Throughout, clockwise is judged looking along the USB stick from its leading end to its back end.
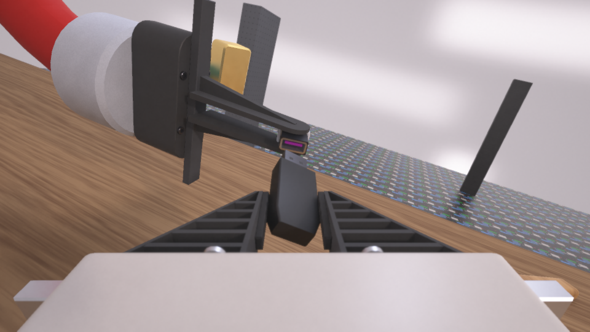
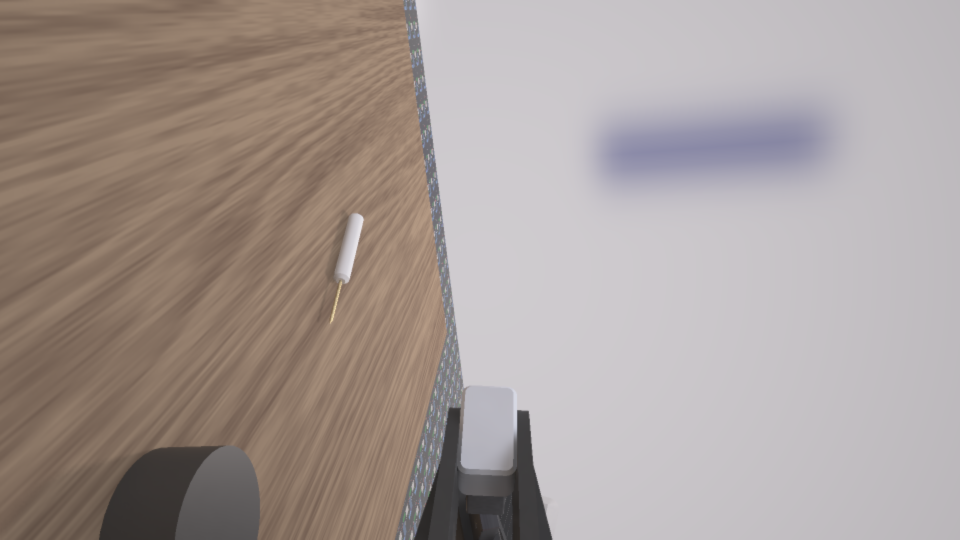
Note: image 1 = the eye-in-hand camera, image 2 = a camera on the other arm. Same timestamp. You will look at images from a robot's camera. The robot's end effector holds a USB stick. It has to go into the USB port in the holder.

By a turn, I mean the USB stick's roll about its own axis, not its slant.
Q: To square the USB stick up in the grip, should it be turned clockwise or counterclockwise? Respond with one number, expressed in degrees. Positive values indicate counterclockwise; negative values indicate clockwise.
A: -28
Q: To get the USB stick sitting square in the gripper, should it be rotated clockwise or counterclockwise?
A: Clockwise
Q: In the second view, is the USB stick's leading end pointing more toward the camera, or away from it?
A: Toward
